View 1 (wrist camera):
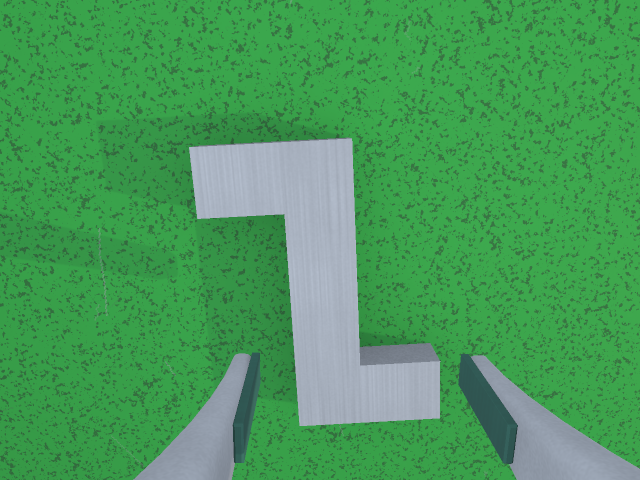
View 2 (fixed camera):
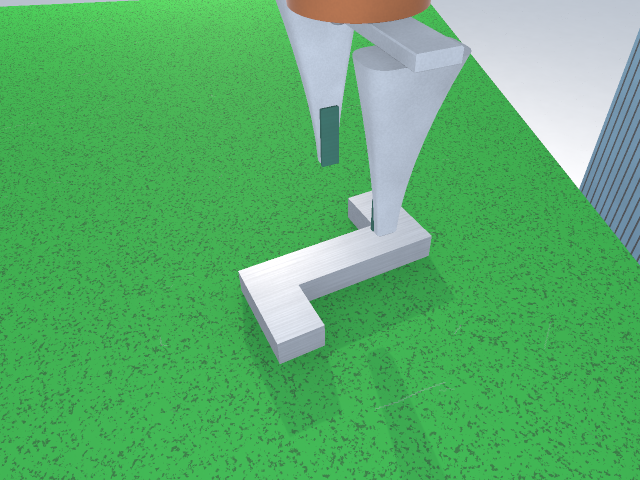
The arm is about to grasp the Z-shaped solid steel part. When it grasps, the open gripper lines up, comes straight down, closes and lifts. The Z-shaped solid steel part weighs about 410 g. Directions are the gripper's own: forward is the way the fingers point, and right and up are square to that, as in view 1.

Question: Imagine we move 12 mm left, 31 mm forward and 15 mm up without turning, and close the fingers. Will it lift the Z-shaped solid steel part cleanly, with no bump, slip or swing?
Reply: Yes

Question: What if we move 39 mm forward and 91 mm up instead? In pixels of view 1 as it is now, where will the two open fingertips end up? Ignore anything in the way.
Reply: [269, 55] and [446, 58]

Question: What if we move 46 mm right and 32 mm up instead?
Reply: [426, 262] and [633, 264]
